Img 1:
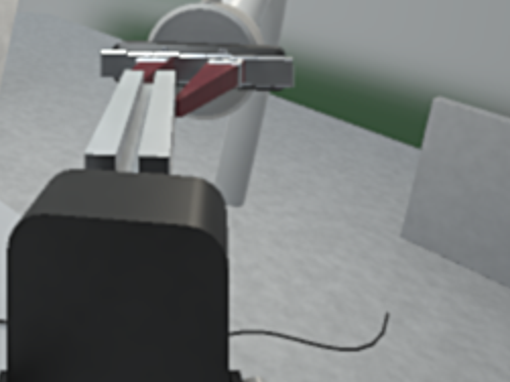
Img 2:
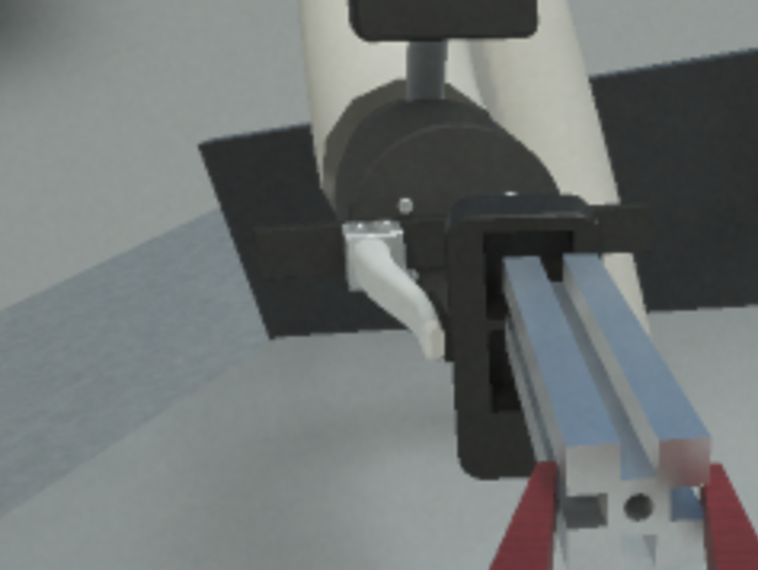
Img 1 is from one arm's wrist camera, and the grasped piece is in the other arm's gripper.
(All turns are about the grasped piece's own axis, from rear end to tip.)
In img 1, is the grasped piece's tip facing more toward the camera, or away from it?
toward
